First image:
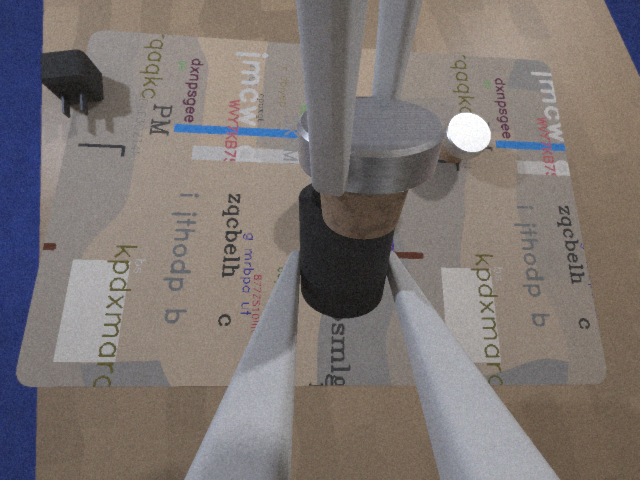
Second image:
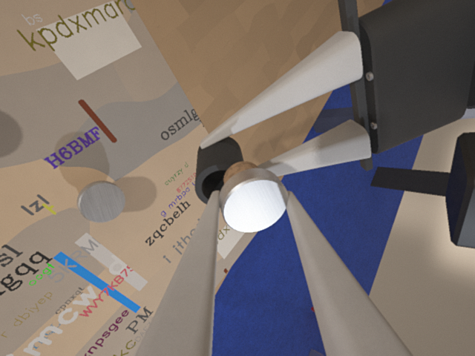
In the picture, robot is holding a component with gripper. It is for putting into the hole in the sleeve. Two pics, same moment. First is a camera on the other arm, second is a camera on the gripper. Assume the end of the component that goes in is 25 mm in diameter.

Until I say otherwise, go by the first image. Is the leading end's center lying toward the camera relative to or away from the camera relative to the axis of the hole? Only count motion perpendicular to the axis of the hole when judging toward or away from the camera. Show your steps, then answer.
The first image: leading end at [360, 213], hole at [348, 197]
The second image: leading end at [242, 177], hole at [222, 187]
Let g be the gap along the axis, d the offset away from the first image's camera, and s the offset to the right in the first image
s ≈ 4.1 mm
In the first image it looks -4.7 mm out along the axis: 0.89 g + 0.45 d - 0.01 s = -4.7
In the second image it looks 12.4 mm across the axis (right is positive): -0.97 d - 0.24 s = 12.4
Solving: g = 1.7 mm, d = -13.8 mm
So: Toward

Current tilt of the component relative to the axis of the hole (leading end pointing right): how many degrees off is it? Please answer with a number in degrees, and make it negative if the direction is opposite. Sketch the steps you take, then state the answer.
Leading end at [360, 213]
20 mm back along its center line: [366, 151]
If it were straight, that would be at [367, 147]
The difference has a component of 0.4 px left
At about 3.88 px/mm, that's 0.4 / 3.88 = 0.1 mm
Its back end leans asin(0.1 / 20) = 0° that way
So: 0

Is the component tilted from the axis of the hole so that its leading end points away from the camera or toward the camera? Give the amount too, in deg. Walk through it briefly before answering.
If it were straight, the component would be seen about 61° from end-on
It's seen about 53° from end-on
Its back end leans 61 - 53 = 8° toward the camera, so its leading end points away from the camera
So: Away, 8°

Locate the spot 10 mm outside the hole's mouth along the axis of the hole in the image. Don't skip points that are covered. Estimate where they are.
[350, 169]

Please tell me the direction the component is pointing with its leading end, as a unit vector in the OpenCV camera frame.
[0.01, 0.74, 0.67]

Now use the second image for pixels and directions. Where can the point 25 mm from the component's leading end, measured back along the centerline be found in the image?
[254, 203]

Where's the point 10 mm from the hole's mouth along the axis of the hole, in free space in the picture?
[223, 197]

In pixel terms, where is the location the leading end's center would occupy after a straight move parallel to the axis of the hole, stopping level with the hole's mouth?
[241, 176]

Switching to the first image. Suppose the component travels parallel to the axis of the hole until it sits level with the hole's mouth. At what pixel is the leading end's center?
[359, 218]

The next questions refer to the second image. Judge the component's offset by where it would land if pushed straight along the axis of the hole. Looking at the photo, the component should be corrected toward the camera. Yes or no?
No

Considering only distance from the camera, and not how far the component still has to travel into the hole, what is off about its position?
It is too close to the camera
